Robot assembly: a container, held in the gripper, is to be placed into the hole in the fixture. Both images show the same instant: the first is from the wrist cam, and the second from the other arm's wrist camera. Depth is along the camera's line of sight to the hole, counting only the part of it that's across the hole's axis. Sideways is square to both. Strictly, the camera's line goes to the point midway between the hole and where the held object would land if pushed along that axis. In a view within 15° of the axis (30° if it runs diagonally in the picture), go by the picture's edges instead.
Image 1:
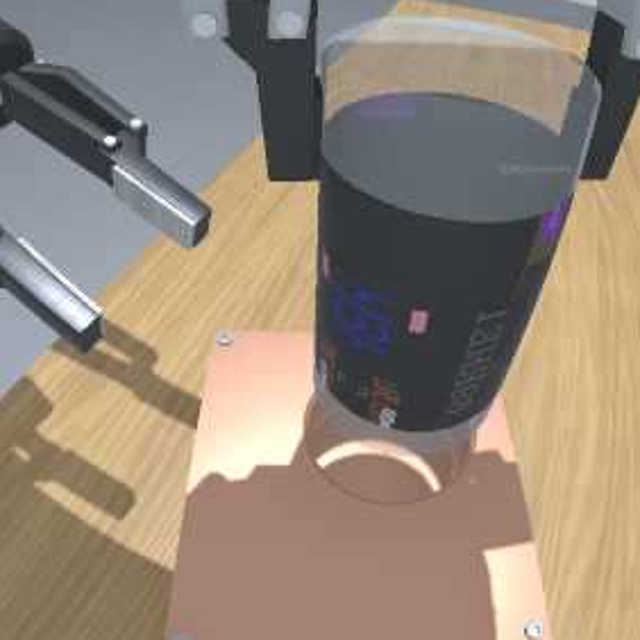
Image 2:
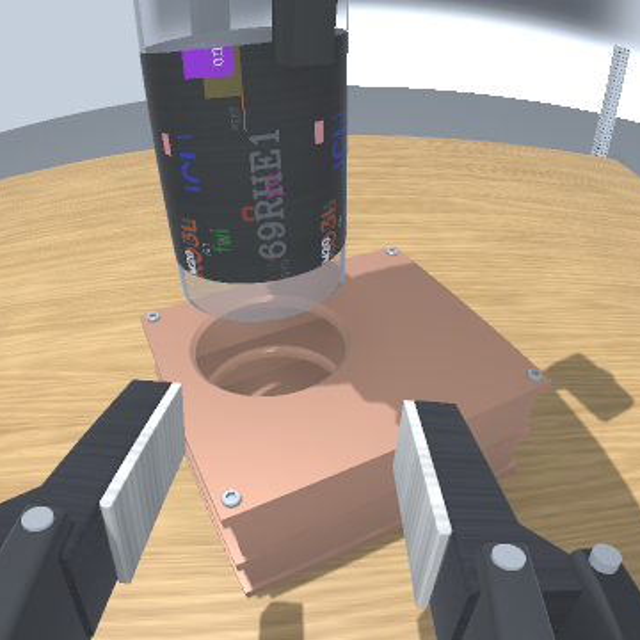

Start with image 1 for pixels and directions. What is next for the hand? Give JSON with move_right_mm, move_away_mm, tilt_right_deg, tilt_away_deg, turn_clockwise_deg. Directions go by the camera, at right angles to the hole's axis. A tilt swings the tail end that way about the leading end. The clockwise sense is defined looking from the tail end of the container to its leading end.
{"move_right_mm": -0.1, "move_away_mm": -0.2, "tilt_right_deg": 1, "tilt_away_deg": -1, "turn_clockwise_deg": 0}

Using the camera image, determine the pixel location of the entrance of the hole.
[391, 425]

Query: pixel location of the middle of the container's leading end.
[404, 379]

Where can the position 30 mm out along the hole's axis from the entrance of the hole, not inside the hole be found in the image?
[404, 380]

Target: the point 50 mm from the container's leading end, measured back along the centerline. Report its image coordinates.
[429, 266]

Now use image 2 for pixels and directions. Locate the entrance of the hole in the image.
[269, 339]

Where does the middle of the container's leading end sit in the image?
[263, 276]

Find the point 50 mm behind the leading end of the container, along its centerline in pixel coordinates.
[251, 146]

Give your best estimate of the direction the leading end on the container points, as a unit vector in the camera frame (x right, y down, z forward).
[0.00, 0.66, 0.76]

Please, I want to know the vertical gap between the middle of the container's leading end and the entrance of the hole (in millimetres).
30 mm

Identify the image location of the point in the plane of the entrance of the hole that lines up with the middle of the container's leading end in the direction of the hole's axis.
[269, 339]

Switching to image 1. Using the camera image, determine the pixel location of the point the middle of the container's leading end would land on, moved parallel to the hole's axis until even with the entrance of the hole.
[391, 424]
